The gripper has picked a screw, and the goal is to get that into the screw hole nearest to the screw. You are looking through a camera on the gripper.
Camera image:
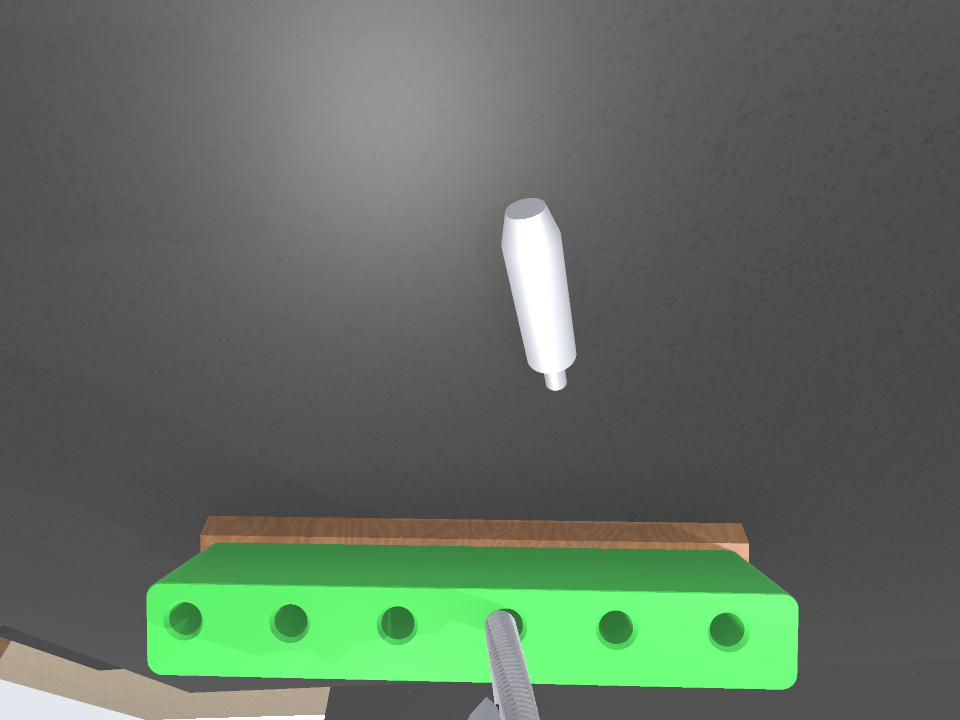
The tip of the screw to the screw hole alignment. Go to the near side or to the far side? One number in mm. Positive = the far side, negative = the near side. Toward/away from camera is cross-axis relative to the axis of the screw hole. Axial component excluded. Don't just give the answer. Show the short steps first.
Tip at [500, 625], screw hole at [506, 627]
Gap along the axis ≈ 3.5 mm
Pushed straight in, it lands at [499, 619]
Its miss has a component of 8.2 px to the near side
Scale that way ≈ 3.11 px/mm
Offset = 8.2 / 3.11 = 2.6 mm
Answer: +2.6

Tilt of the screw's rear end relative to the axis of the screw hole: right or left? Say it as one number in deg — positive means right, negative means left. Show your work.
Tip at [500, 625]
30 mm back along its center line: [513, 692]
If it were straight, that would be at [502, 689]
The difference has a component of 9.9 px right
At about 3.99 px/mm, that's 9.9 / 3.99 = 2.5 mm
Its rear end leans asin(2.5 / 30) = 5° that way, so its tip points left
Answer: +5

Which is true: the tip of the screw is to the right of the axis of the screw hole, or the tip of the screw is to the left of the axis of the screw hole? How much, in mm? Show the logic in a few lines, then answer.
Tip at [500, 625], screw hole at [506, 627]
Gap along the axis ≈ 3.5 mm
Pushed straight in, it lands at [499, 619]
Its miss has a component of 6.2 px left
Scale that way ≈ 3.15 px/mm
Offset = 6.2 / 3.15 = 2.0 mm
Answer: left, 2.0 mm

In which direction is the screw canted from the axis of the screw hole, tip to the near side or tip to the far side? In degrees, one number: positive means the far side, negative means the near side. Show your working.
Tip at [500, 625]
30 mm back along its center line: [513, 692]
If it were straight, that would be at [502, 689]
The difference has a component of 4.0 px to the far side
At about 3.93 px/mm, that's 4.0 / 3.93 = 1.0 mm
Its rear end leans asin(1.0 / 30) = 2° that way, so its tip points to the near side
Answer: -2
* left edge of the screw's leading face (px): [484, 626]
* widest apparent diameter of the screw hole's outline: 34 px
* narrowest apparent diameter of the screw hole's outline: 33 px
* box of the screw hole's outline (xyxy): [489, 610, 523, 643]
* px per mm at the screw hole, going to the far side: 3.1
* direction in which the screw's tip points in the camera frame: [-0.05, -0.05, 1.00]
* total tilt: 5°
